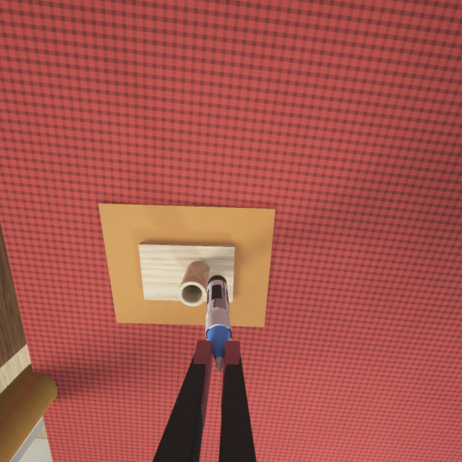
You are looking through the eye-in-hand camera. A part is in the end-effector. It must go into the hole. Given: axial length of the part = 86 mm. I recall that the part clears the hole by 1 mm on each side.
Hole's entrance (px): (192, 294)
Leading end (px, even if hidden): (217, 282)
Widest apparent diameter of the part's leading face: 17 px
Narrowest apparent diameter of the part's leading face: 15 px
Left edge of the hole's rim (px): (181, 292)
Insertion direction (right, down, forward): [0.00, -0.31, 0.95]
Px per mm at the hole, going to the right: 1.1
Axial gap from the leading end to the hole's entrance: 4 mm
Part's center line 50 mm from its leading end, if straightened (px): (212, 322)
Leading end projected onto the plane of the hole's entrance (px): (217, 280)
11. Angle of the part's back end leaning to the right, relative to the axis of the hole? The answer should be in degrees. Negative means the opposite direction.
+4
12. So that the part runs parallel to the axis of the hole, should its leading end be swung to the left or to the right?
Right
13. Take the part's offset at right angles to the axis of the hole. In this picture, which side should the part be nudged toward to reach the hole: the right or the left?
It should be nudged toward the left.
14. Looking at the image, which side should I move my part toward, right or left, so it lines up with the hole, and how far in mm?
Left, 20 mm
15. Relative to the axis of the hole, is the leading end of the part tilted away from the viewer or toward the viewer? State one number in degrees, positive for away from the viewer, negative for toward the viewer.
+1
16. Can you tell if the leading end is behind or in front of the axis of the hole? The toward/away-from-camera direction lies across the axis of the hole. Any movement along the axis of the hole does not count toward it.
In front
